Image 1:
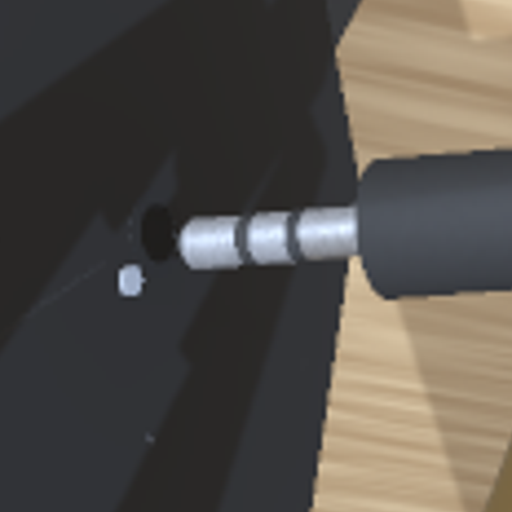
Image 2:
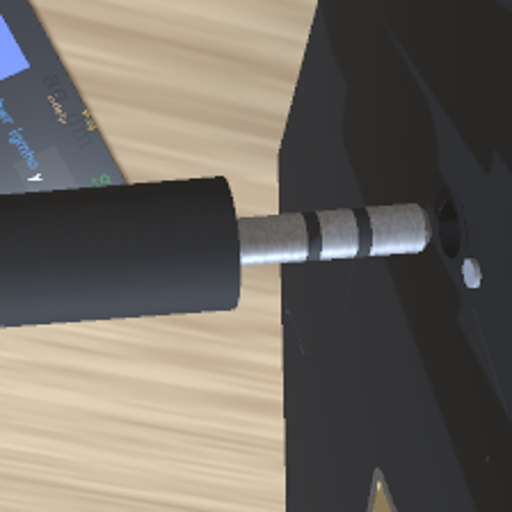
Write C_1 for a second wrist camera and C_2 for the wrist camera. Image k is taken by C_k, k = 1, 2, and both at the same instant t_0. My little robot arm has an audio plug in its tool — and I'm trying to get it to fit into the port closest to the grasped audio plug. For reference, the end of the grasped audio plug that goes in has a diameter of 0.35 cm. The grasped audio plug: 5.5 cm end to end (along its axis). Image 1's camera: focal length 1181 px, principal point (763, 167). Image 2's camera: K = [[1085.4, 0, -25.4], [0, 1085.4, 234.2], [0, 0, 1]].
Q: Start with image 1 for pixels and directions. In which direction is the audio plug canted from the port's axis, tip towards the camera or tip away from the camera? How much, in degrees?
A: 0.0°

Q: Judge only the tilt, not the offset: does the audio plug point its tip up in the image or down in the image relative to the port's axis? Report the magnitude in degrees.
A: 0.0°
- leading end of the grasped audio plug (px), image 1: (188, 244)
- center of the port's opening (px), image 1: (157, 233)
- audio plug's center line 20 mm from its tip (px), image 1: (469, 222)
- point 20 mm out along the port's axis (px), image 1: (437, 210)
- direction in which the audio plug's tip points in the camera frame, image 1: [-0.99, 0.08, 0.06]
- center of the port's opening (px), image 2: (449, 229)
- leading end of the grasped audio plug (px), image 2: (424, 227)
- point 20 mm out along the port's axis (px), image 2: (172, 252)
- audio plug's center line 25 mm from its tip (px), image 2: (75, 255)
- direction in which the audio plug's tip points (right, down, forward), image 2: [0.99, -0.08, -0.06]
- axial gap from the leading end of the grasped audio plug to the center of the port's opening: 2 mm
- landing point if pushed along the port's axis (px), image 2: (454, 224)
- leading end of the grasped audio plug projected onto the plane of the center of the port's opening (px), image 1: (159, 247)

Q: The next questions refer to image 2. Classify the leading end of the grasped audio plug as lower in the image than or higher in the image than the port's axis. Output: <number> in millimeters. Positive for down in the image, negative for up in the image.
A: 0

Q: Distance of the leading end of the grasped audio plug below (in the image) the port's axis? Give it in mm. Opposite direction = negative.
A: 0
